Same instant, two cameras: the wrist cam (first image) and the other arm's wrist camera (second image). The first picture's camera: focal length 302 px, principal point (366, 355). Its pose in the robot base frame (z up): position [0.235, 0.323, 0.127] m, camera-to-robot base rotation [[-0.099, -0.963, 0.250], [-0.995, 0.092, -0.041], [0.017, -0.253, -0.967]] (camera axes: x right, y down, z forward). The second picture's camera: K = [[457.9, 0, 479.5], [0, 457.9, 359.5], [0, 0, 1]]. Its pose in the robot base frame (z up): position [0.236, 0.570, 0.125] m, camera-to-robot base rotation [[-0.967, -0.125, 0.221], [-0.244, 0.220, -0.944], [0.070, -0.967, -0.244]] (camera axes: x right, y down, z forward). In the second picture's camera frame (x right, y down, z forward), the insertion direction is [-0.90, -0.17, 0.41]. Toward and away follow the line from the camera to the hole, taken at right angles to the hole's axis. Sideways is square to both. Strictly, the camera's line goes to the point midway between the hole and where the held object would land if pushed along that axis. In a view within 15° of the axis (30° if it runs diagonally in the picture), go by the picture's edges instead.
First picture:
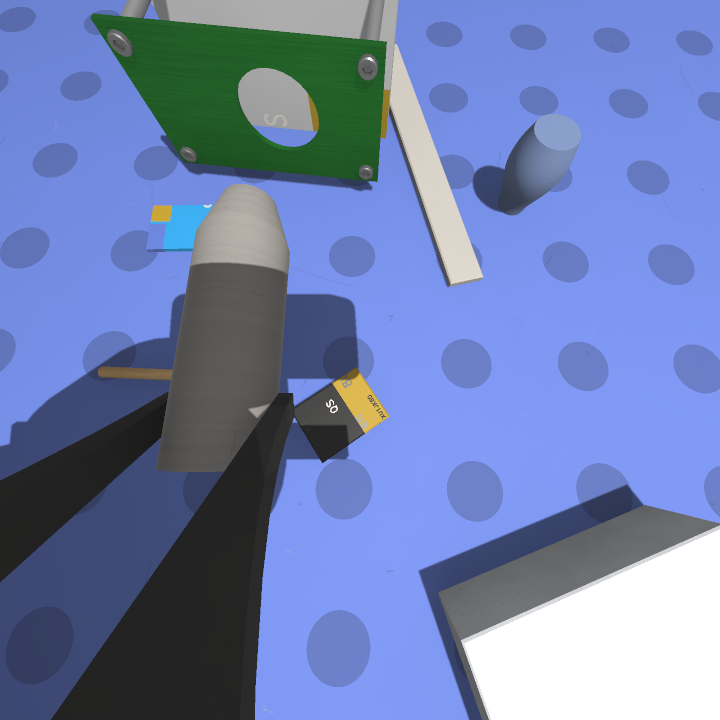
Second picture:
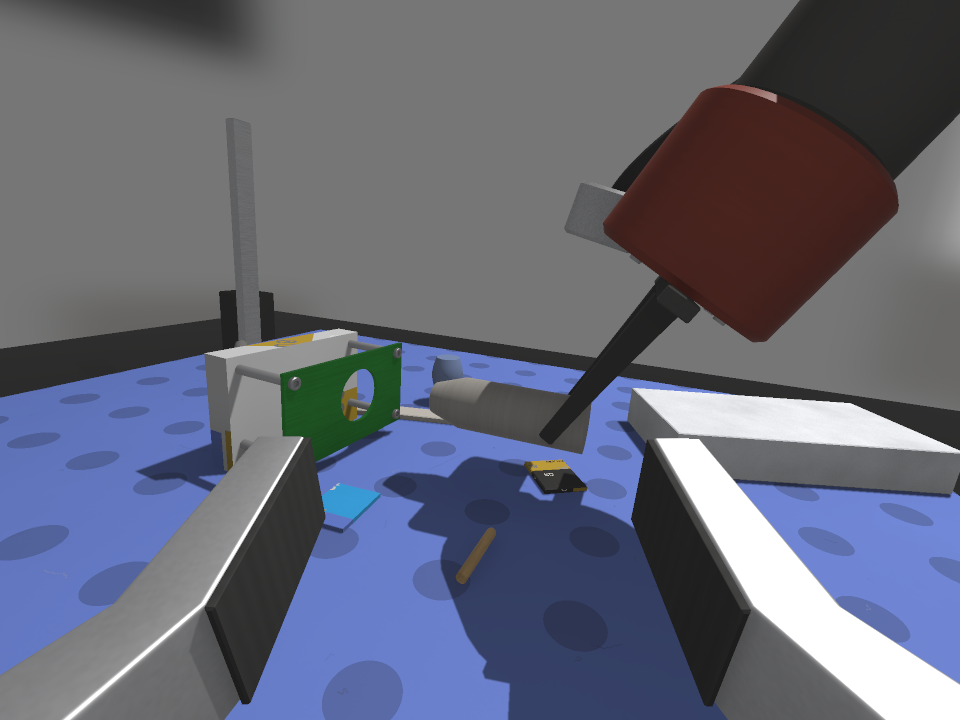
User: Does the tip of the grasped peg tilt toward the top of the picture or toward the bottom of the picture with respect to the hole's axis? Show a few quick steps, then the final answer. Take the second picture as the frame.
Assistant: Tip at (435, 397)
50 mm back along its center line: (527, 415)
If it were straight, that would be at (524, 418)
The difference has a component of 3.9 px toward the top of the picture
At about 2.05 px/mm, that's 3.9 / 2.05 = 1.9 mm
Its tail end leans asin(1.9 / 50) = 2° that way, so its tip points toward the bottom of the picture
So: down

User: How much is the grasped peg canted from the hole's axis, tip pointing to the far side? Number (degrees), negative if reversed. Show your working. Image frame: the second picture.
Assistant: Tip at (435, 397)
50 mm back along its center line: (527, 415)
If it were straight, that would be at (524, 418)
The difference has a component of 2.9 px to the far side
At about 0.61 px/mm, that's 2.9 / 0.61 = 4.8 mm
Its tail end leans asin(4.8 / 50) = 6° that way, so its tip points to the near side
So: -6
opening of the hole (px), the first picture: (279, 114)
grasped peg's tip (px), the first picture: (250, 203)
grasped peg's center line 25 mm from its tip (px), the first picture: (241, 274)
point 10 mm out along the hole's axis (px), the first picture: (274, 134)
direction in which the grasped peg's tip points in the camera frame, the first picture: [0.00, -0.97, 0.25]
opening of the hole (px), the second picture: (360, 395)
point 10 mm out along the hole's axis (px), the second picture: (374, 398)
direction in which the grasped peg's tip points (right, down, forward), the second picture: [-0.94, -0.15, 0.32]
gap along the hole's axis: 49.0 mm
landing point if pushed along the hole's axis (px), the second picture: (362, 380)
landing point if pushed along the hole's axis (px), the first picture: (277, 90)
